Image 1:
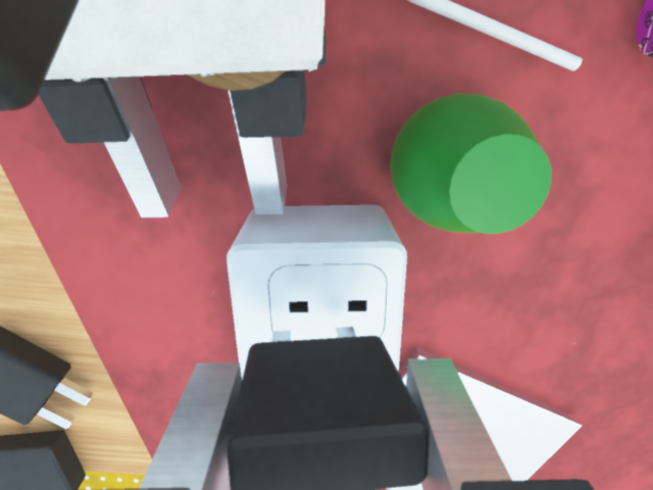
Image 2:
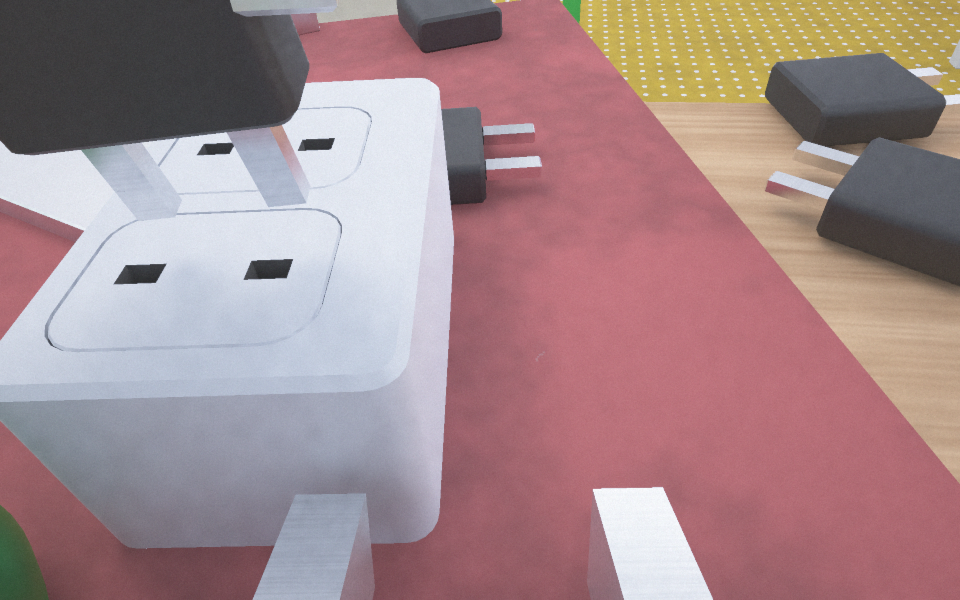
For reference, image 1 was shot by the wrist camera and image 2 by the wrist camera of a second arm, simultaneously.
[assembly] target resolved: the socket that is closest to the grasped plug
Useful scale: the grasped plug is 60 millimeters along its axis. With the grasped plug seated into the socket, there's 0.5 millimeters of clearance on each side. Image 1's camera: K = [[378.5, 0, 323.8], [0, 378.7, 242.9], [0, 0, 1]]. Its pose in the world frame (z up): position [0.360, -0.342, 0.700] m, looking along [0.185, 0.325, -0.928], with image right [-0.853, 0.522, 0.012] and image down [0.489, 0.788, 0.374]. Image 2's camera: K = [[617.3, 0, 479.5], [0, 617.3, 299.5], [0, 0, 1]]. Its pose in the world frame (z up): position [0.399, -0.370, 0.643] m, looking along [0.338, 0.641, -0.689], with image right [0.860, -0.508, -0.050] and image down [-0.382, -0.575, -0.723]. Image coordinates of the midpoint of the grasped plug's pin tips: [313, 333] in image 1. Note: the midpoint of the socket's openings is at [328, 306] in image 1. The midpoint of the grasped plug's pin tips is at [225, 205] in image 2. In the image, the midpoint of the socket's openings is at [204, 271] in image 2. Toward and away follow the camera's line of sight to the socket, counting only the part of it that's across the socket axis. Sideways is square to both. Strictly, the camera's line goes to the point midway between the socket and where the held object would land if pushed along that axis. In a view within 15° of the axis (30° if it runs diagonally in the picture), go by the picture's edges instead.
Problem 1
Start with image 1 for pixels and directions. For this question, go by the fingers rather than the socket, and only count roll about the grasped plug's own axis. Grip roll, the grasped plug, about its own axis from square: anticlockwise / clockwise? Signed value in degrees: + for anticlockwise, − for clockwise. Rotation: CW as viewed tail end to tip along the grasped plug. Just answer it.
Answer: 0.4
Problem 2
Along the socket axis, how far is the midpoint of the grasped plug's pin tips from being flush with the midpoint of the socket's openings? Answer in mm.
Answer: 9.7 mm
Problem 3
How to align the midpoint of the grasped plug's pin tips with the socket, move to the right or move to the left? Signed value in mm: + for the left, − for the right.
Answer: -5.4
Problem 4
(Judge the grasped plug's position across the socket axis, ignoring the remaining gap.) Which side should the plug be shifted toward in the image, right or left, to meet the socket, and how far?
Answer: Right, 5.4 mm
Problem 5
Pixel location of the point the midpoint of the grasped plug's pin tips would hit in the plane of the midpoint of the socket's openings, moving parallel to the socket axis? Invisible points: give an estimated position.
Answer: [313, 318]
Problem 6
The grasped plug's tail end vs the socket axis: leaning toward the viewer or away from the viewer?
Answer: Toward
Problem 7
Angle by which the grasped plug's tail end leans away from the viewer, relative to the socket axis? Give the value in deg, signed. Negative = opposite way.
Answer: -9.5
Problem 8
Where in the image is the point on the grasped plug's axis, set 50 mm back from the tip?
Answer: [326, 431]
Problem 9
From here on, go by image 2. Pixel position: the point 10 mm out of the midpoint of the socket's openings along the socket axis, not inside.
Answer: [181, 223]
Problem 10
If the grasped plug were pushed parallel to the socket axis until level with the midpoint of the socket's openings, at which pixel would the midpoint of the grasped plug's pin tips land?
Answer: [244, 252]
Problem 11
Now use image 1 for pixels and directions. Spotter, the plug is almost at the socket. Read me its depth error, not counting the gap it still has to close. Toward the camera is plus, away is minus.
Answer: -4.9 mm
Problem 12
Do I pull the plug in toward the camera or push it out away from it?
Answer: Pull it in toward the camera, 4.9 mm.
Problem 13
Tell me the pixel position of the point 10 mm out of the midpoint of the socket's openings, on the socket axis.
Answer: [328, 321]
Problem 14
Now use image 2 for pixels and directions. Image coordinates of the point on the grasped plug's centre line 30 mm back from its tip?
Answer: [116, 32]
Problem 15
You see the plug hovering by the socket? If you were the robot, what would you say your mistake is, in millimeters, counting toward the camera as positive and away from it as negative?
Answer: -1.4 mm
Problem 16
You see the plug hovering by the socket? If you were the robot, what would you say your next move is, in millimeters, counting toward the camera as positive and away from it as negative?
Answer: +1.4 mm
